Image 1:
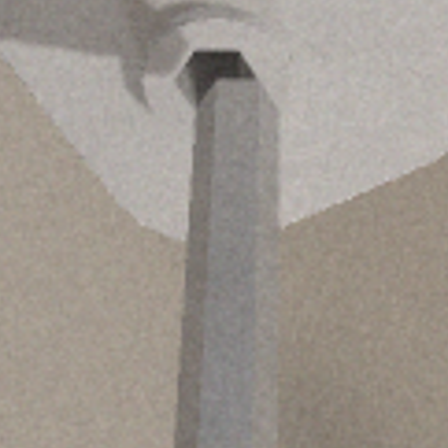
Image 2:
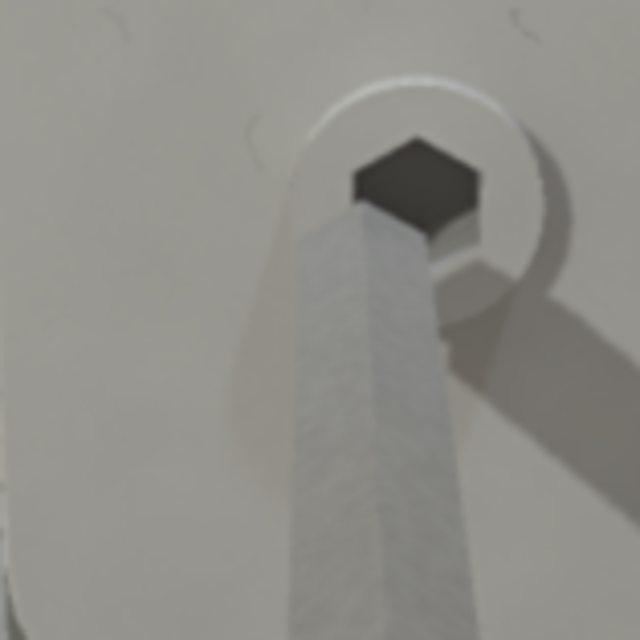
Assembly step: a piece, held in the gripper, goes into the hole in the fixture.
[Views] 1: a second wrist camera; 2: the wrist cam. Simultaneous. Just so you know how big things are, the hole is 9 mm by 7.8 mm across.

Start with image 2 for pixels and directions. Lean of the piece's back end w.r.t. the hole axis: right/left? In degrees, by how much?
right, 1.7°
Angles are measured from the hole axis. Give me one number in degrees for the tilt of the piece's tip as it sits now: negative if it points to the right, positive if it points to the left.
+1.7°
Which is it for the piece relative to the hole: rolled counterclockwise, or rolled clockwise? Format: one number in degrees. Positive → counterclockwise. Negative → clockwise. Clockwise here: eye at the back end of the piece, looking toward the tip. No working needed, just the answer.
0.0
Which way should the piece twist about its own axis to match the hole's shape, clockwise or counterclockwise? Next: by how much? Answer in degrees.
0.0°
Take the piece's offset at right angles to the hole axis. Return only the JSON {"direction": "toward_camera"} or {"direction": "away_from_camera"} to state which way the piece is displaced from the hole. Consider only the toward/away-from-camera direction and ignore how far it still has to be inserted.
{"direction": "away_from_camera"}
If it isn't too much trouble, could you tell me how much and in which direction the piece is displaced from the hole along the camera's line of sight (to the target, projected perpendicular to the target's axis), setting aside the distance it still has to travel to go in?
1.3 mm away from the camera
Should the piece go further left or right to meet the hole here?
right
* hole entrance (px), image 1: (216, 81)
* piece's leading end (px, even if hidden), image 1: (238, 106)
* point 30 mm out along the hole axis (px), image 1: (215, 272)
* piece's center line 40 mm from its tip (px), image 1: (227, 398)
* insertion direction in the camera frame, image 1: [0.00, -0.69, 0.73]
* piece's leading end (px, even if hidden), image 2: (362, 268)
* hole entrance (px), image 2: (417, 208)
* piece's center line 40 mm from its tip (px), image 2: (376, 544)
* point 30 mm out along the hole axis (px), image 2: (420, 374)
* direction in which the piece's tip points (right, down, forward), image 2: [-0.02, -0.26, 0.97]
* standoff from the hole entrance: 8.1 mm
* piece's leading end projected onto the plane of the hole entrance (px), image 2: (364, 228)
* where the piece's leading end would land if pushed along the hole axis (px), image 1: (237, 60)
